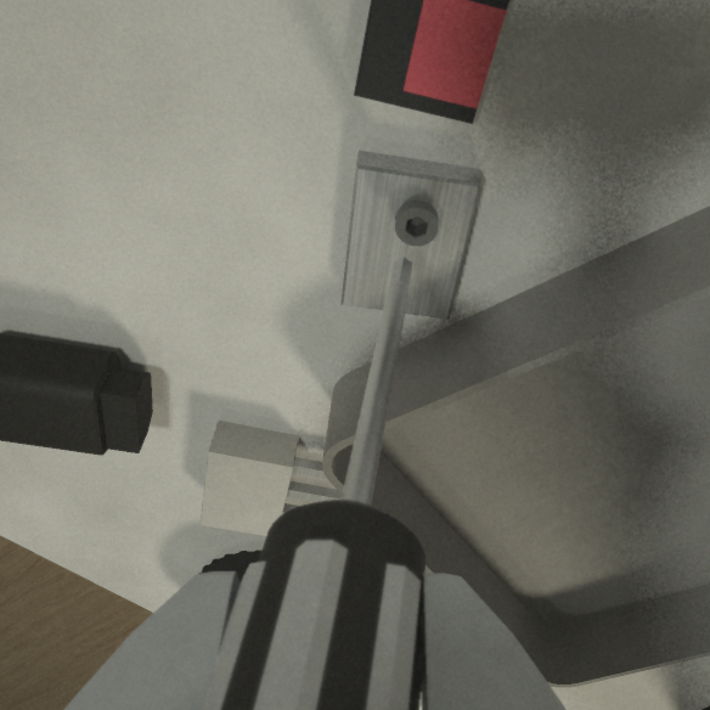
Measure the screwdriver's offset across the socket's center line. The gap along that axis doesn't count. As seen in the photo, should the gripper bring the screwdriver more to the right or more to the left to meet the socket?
It should bring it more to the right.
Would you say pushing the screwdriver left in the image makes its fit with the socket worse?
Yes
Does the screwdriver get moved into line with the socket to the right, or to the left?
right
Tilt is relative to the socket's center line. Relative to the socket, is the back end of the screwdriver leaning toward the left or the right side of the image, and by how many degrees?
Toward the left side, 4 degrees
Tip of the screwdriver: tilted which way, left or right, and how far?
4° to the right
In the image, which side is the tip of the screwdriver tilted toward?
Right
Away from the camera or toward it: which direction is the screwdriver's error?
Away from the camera.
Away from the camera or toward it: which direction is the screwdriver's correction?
Toward the camera.
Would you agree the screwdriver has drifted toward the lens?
No
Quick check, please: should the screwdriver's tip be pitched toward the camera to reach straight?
Yes
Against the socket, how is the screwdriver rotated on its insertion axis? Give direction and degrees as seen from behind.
Anticlockwise 7°
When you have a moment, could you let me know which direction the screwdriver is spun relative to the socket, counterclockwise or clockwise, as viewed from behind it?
Counterclockwise
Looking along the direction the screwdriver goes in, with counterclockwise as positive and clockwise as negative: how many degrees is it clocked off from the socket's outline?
7°
